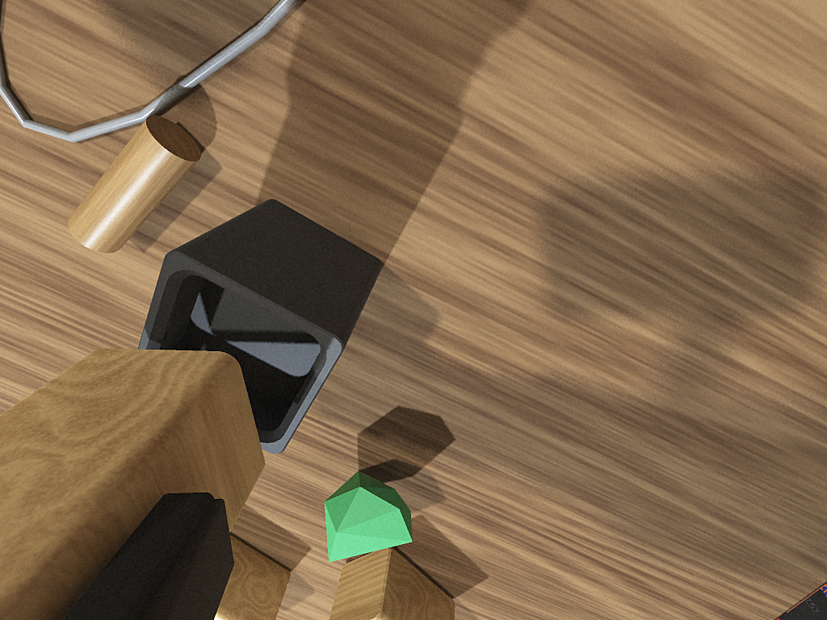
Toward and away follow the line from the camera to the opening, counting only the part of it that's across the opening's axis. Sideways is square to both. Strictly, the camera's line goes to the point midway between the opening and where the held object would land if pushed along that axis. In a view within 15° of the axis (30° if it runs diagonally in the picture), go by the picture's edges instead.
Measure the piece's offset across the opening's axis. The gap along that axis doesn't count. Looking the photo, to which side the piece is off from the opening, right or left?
Left

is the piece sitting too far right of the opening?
no

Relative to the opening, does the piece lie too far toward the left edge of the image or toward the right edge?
It lies too far toward the left edge.

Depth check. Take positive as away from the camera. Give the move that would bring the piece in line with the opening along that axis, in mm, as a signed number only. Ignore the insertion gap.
-9

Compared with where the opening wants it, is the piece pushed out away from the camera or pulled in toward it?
Pushed out

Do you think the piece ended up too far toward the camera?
No

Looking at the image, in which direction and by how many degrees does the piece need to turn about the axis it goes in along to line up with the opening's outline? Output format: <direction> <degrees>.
clockwise 31.9
